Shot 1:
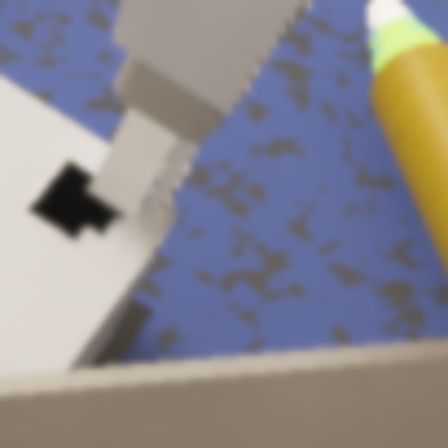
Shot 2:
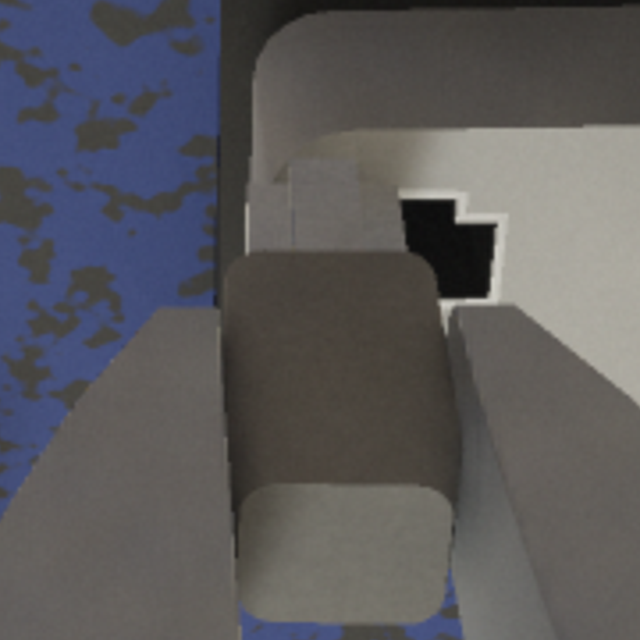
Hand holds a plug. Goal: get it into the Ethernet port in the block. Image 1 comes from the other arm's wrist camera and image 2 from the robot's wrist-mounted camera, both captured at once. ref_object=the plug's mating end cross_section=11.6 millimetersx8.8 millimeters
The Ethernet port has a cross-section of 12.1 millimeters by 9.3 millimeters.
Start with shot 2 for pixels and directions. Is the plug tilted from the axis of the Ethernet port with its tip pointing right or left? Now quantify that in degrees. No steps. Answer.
right, 2 degrees
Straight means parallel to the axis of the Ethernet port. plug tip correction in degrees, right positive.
-2
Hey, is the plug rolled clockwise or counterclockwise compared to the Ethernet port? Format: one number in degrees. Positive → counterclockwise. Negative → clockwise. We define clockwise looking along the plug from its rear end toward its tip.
0
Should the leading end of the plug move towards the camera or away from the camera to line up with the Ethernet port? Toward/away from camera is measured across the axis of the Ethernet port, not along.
away
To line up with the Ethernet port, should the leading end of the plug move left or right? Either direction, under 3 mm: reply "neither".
right
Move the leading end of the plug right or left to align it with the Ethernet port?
right
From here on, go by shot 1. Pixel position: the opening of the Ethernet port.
(71, 199)
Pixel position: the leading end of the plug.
(129, 181)
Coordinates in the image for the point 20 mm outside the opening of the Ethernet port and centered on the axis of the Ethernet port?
(129, 82)
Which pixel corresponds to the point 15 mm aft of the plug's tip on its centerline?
(175, 93)
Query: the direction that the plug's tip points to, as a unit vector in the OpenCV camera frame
[-0.35, 0.60, 0.72]
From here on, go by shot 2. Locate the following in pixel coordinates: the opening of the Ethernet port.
(416, 261)
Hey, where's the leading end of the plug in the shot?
(320, 219)
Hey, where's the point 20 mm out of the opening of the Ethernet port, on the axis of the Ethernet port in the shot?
(451, 406)
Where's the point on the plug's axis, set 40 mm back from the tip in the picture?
(342, 547)
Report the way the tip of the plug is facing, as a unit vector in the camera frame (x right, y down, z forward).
[0.05, -0.57, 0.82]
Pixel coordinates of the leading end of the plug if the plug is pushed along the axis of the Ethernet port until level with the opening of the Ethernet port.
(319, 216)
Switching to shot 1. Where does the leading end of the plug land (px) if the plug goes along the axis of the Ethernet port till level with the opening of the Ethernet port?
(128, 183)
